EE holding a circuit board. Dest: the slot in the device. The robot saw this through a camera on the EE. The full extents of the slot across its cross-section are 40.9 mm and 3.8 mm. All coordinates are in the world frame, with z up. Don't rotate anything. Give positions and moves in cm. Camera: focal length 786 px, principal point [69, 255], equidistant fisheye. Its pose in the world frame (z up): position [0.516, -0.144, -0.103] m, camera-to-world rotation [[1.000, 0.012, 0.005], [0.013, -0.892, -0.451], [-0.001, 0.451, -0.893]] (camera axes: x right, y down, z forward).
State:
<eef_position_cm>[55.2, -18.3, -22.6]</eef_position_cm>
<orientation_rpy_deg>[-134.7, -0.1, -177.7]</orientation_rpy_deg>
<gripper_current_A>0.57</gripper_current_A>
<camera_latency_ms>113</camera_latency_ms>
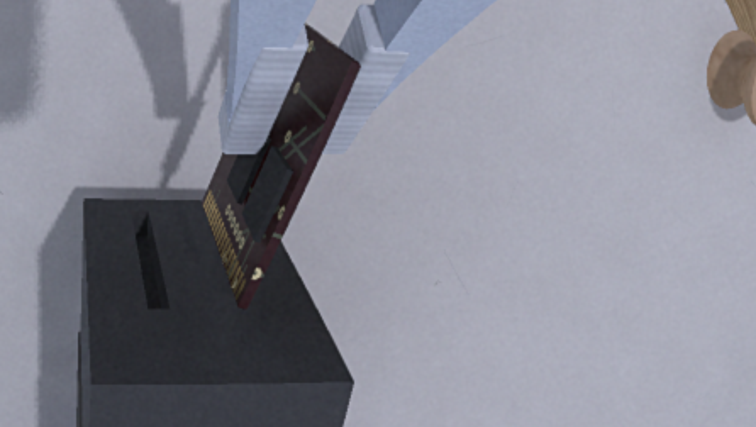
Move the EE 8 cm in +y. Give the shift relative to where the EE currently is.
[0.0, 8.0, 0.0]
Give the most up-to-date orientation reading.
[-134.7, -0.1, -177.7]
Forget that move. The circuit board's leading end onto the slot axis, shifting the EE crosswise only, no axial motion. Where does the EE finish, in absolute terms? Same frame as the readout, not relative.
[54.1, -18.3, -23.7]
